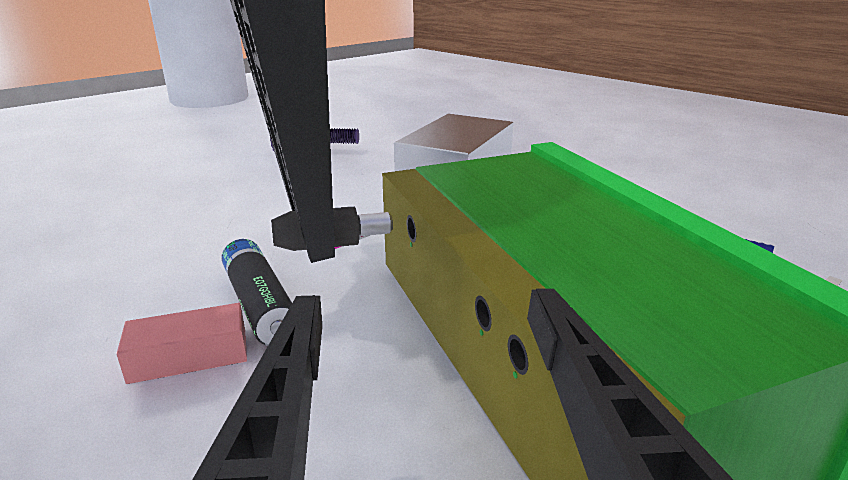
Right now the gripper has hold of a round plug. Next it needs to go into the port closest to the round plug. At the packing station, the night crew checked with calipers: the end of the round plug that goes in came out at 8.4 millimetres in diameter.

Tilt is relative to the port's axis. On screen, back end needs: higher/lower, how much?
Lower, 4°
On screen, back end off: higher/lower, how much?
Higher, 4°
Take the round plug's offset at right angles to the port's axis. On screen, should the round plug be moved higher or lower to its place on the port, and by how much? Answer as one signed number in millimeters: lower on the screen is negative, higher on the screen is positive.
-4 mm
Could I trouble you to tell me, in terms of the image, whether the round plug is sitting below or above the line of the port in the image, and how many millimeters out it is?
Above, 4 mm
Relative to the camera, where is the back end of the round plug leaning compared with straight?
Away from the camera
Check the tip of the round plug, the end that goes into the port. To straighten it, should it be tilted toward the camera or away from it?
Away from it
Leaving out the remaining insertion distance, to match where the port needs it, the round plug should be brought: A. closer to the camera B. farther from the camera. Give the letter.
B
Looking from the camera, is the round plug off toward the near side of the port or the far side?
Near side
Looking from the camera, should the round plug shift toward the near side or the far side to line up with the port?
Far side
